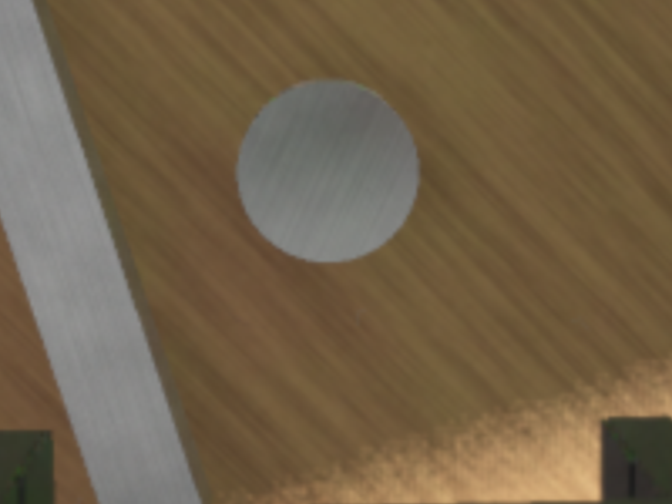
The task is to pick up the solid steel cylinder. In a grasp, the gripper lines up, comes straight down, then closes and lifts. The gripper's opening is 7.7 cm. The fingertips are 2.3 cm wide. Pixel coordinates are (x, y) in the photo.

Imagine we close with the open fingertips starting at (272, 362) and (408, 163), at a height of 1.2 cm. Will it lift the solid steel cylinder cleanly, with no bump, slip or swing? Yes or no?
No
